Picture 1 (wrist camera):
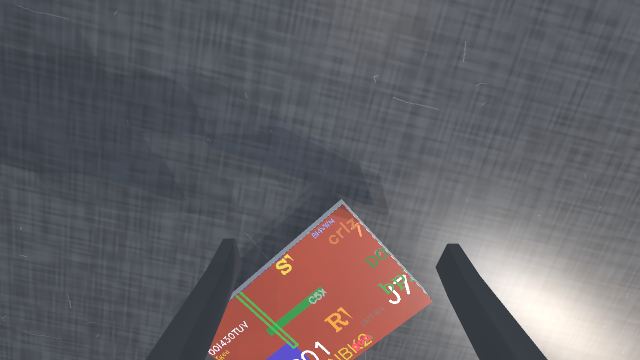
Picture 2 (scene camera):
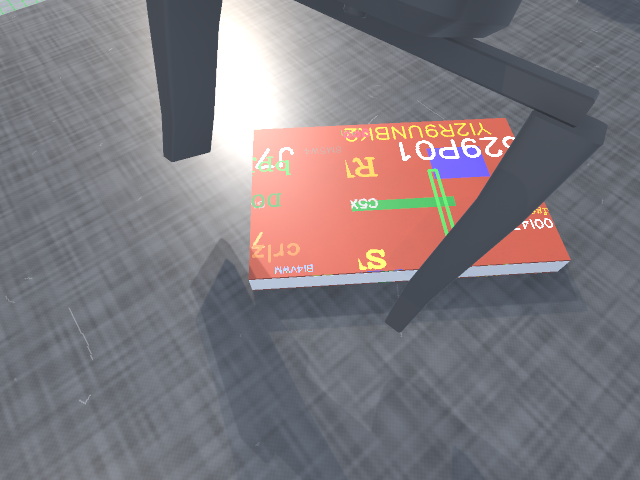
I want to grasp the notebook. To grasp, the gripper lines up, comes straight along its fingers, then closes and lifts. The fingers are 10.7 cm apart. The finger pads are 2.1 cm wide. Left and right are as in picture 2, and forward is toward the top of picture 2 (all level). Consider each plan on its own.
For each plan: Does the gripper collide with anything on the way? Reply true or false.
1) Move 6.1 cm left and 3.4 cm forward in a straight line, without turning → false
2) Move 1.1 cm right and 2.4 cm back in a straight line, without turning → false
